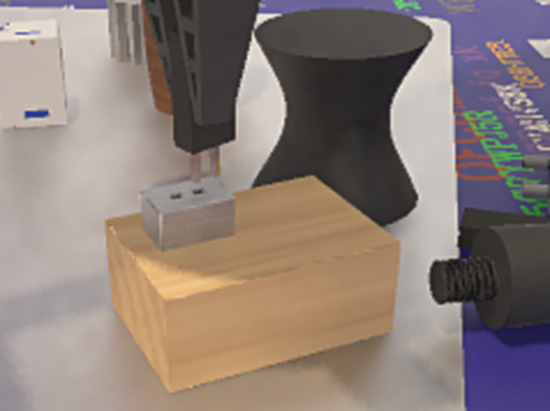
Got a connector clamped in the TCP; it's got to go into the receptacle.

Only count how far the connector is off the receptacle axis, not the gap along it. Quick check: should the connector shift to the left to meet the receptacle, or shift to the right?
It should shift to the left.

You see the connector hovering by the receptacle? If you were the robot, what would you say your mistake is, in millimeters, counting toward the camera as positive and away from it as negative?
-2.4 mm

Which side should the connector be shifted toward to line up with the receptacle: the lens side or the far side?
the lens side
